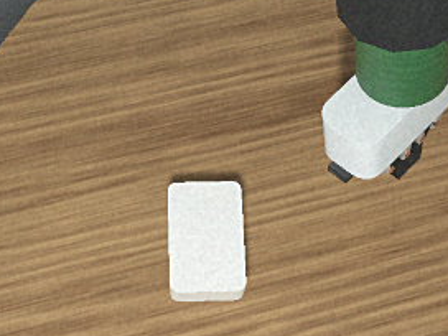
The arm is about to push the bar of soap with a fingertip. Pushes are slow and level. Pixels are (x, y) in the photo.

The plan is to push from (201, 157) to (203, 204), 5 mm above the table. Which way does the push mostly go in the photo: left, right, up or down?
down

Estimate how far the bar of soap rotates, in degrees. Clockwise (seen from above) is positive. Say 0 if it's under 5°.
0
